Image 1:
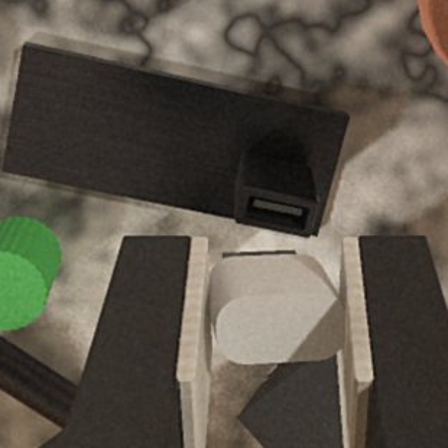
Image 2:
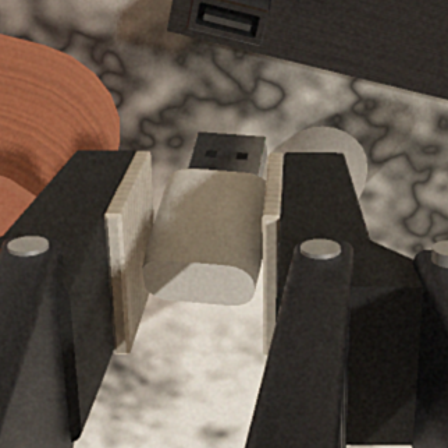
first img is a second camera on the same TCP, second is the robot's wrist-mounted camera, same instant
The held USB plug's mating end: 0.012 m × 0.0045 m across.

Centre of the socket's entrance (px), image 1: x=277, y=213
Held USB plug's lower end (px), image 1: x=258, y=264
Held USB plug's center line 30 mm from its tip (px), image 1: x=280, y=322
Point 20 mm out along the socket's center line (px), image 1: x=281, y=253
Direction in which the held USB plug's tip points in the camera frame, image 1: [-0.11, -0.16, 0.98]
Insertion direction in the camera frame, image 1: [-0.04, -0.31, 0.95]
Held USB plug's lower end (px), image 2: x=232, y=143
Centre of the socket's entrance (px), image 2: x=227, y=20
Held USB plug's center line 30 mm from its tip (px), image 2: x=200, y=271
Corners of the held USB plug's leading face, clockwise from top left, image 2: x=197, y=130, x=266, y=135, x=267, y=155, x=199, y=150
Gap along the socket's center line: 37.0 mm
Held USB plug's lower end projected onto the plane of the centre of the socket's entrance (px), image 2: x=250, y=46
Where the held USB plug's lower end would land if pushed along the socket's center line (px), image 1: x=254, y=186

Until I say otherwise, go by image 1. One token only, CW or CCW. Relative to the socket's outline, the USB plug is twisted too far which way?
CCW

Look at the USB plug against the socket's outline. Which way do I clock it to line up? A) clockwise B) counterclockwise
A

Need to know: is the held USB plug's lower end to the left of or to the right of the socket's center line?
Left

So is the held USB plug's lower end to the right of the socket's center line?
No

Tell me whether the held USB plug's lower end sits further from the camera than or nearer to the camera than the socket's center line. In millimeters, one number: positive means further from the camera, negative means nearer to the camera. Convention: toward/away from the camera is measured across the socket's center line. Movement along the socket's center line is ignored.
-6.0

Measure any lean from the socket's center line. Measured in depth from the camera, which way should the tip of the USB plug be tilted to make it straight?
Toward the camera

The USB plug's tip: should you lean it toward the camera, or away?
toward

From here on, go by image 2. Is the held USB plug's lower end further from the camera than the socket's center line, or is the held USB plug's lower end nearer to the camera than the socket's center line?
Further

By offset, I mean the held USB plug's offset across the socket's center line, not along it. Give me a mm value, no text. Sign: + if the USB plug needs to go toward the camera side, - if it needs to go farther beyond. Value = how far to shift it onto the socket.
4.6
